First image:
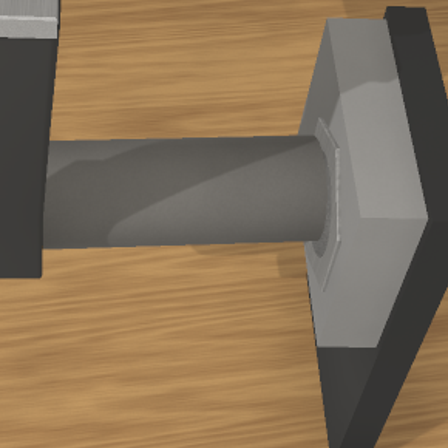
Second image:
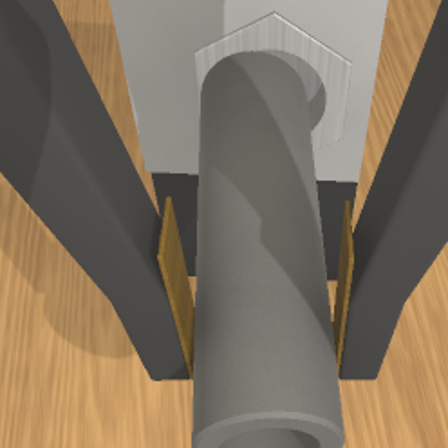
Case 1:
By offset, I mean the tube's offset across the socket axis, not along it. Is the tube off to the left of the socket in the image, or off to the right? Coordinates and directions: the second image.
It's off to the left.
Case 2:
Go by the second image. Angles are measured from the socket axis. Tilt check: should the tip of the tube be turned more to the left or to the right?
right
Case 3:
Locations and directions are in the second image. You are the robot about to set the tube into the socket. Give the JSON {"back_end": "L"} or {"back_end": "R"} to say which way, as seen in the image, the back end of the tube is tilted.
{"back_end": "R"}
